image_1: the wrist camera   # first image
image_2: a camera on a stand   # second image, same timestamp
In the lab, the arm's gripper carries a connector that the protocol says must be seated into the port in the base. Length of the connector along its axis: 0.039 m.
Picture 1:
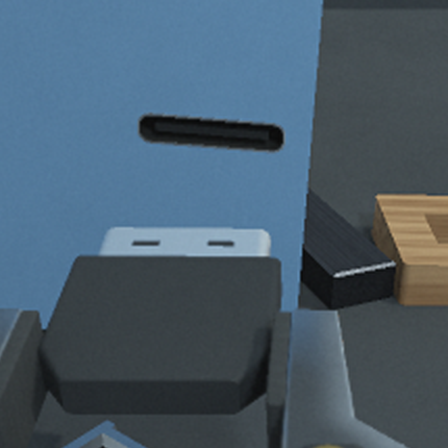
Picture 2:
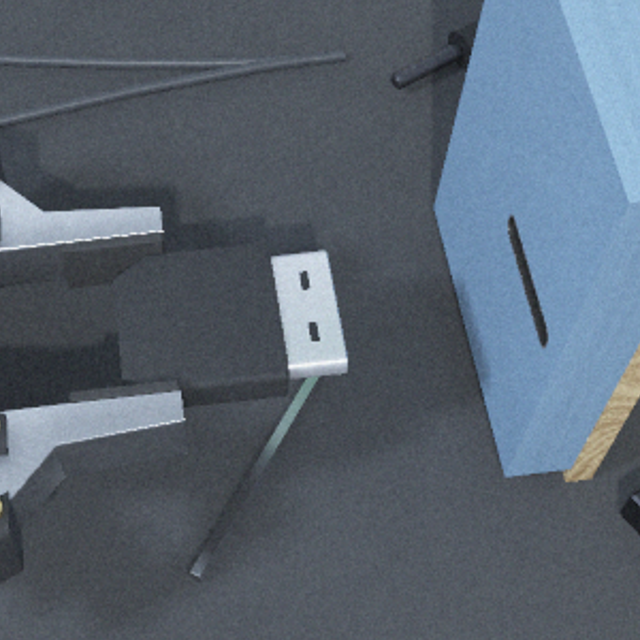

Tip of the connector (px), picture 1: [188, 240]
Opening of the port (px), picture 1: [212, 133]
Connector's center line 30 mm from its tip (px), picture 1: [160, 355]
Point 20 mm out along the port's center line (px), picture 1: [203, 180]
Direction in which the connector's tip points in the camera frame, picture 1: [-0.04, -0.57, 0.82]
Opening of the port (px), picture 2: [527, 280]
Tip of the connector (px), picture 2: [336, 310]
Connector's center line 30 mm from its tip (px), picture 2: [167, 329]
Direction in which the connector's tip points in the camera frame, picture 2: [0.99, -0.11, -0.04]
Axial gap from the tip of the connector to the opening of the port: 32.7 mm
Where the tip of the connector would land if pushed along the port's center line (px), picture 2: [520, 287]
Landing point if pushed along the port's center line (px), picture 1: [204, 154]
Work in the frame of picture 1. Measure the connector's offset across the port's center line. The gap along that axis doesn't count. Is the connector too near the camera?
No
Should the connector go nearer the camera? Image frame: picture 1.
Yes
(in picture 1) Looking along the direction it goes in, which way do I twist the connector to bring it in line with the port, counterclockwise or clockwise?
Twist it 4.9° clockwise.
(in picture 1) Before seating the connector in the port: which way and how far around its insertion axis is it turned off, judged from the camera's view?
counterclockwise 4.9°
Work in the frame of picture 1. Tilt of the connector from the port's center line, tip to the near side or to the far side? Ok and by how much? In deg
Near side, 2.2°
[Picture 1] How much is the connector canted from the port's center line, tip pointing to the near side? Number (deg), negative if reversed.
2.2
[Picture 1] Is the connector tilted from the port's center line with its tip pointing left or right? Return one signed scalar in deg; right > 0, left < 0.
1.5
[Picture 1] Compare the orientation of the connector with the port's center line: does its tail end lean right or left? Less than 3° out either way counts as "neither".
neither
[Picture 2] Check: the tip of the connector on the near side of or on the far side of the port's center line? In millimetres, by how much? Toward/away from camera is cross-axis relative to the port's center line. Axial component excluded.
Far side, 4.3 mm
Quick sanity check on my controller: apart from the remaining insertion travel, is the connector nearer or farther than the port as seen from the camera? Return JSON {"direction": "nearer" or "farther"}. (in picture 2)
{"direction": "farther"}
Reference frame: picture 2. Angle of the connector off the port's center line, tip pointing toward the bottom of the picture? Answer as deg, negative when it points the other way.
0.5
